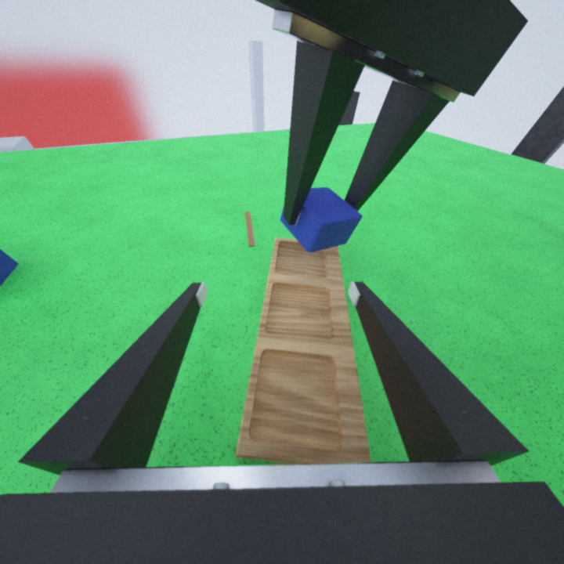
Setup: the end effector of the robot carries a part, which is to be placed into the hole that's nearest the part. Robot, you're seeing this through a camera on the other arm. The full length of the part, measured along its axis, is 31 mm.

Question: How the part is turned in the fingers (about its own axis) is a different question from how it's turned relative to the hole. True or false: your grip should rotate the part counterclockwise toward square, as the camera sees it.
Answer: False

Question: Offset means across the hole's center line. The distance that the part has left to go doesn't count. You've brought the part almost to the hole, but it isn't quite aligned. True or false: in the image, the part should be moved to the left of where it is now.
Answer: True

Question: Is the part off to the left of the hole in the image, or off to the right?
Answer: It's off to the right.

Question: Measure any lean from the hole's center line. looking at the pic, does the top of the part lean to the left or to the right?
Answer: right

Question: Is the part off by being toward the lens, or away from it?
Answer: Away from the lens, 11.3 mm.

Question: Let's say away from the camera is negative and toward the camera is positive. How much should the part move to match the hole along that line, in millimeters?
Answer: +11.3 mm

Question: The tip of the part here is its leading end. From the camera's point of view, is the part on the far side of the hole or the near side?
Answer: The far side
